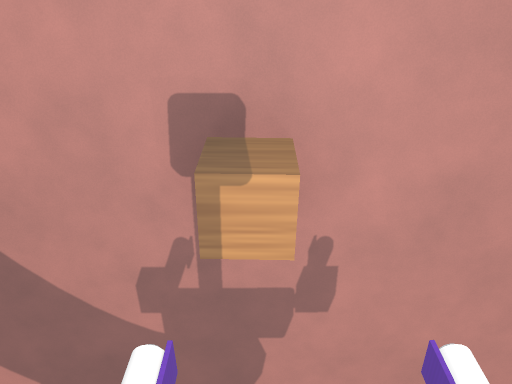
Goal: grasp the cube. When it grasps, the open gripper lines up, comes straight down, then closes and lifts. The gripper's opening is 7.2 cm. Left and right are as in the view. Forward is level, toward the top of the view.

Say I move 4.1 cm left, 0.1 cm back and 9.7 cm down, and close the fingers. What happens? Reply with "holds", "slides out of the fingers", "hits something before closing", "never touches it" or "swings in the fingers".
hits something before closing

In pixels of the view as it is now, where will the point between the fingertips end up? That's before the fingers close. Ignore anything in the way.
(201, 197)

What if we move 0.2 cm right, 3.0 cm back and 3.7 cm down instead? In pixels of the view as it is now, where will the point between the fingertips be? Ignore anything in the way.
(293, 330)

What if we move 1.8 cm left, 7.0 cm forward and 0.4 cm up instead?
(227, 128)

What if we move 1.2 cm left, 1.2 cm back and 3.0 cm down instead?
(257, 311)

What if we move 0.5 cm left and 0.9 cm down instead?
(280, 332)
